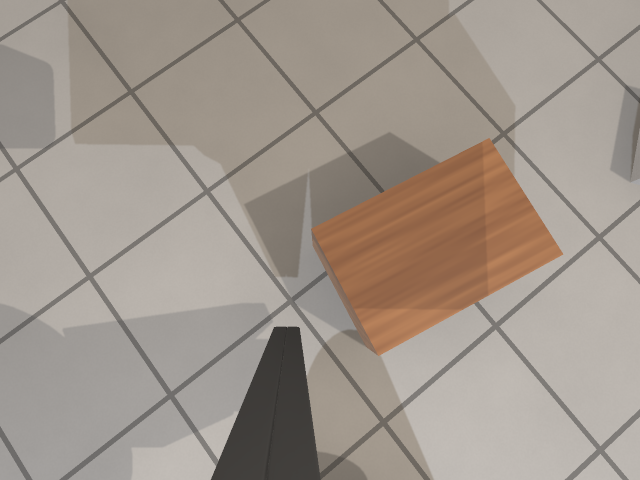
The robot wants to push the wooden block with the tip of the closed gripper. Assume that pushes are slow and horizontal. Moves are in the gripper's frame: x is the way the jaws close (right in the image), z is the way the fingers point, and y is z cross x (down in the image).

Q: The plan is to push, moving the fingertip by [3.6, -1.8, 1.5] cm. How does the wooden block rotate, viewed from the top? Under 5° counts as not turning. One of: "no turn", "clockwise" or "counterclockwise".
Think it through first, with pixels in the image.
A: The push goes from [287, 332] to [385, 270].
In the image, it goes mostly right.
The center of mass is at [423, 249].
The push's line passes through the center of mass.
Pushing right, through the center of mass, slides it with almost no turn.
Answer: no turn
